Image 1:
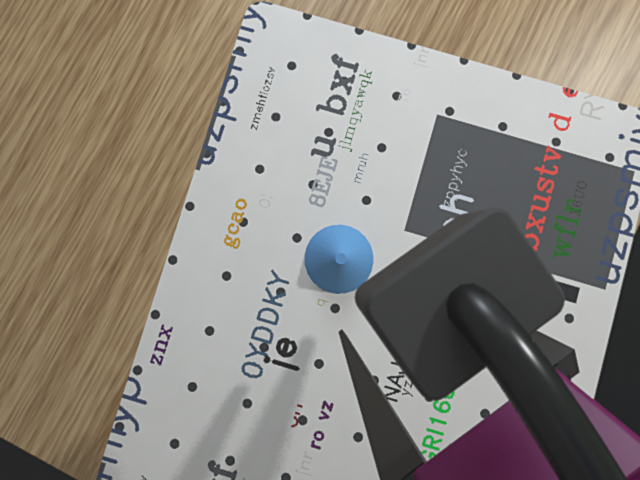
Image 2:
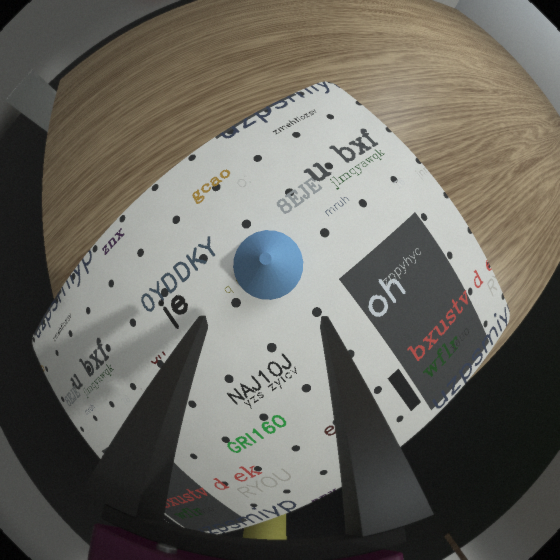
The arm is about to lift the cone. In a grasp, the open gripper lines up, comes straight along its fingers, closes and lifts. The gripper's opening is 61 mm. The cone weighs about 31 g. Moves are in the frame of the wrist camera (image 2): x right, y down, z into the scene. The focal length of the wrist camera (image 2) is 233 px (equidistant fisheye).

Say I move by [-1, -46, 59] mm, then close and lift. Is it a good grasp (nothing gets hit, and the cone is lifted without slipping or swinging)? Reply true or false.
false

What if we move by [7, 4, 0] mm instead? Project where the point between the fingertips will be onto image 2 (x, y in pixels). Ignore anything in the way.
[276, 330]

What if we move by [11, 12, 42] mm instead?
[282, 328]

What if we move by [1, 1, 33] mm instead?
[268, 313]

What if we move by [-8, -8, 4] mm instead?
[248, 306]
